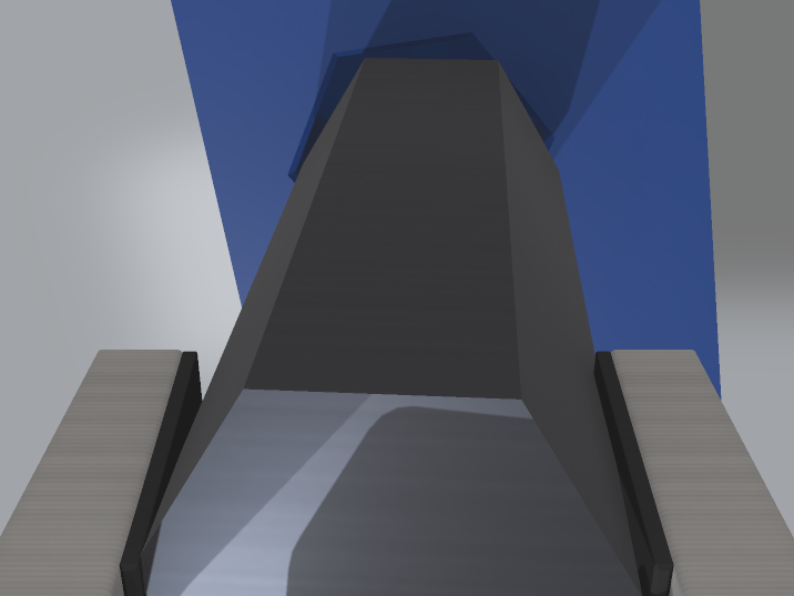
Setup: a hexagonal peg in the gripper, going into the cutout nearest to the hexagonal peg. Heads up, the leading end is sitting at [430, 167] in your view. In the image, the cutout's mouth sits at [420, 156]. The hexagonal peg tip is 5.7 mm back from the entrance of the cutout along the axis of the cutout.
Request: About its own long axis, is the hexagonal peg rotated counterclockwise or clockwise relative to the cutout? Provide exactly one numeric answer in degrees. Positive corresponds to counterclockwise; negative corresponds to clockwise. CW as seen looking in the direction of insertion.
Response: -8.9

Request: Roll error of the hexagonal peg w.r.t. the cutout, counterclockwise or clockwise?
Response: clockwise
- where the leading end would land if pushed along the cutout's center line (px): [429, 154]
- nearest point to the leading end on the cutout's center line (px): [420, 168]

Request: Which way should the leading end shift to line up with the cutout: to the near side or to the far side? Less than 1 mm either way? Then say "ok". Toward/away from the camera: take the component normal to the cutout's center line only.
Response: ok

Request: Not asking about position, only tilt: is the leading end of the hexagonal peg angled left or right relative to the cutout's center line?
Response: right

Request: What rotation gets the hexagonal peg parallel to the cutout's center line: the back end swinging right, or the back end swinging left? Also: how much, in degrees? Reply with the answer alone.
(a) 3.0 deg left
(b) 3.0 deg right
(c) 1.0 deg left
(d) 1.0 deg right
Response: b
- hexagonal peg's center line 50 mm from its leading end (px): [412, 323]
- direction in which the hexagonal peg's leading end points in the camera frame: [0.07, -0.38, 0.92]

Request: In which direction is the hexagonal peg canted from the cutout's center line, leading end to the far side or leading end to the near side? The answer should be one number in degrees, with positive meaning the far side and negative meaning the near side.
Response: -0.5

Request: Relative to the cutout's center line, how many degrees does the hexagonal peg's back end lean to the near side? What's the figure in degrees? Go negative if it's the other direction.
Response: -0.5
